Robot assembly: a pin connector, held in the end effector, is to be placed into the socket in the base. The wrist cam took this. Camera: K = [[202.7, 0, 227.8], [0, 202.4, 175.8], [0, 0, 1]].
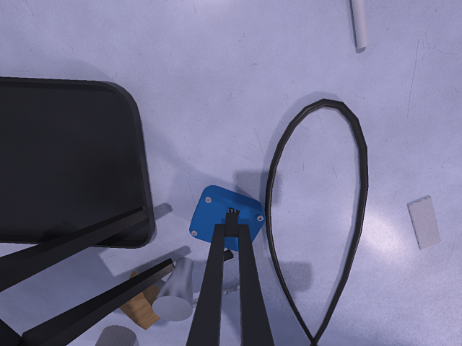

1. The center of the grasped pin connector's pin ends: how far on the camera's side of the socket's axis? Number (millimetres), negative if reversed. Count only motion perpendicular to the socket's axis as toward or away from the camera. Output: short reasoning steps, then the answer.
Tip at [231, 209], socket at [233, 212]
Gap along the axis ≈ 0.2 mm
Pushed straight in, it lands at [231, 209]
Its miss has a component of 2.8 px closer to the camera
Scale that way ≈ 1.08 px/mm
Offset = 2.8 / 1.08 = 2.6 mm
So: 2.6
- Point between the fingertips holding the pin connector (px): [231, 227]
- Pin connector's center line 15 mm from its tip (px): [231, 221]
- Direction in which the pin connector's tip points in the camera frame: [0.02, -0.42, 0.91]
